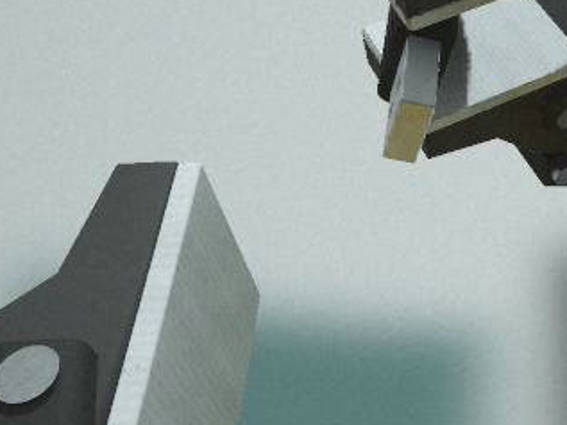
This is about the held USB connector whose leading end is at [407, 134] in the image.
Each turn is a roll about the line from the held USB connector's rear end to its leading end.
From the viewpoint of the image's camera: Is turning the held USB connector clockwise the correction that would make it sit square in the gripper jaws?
No
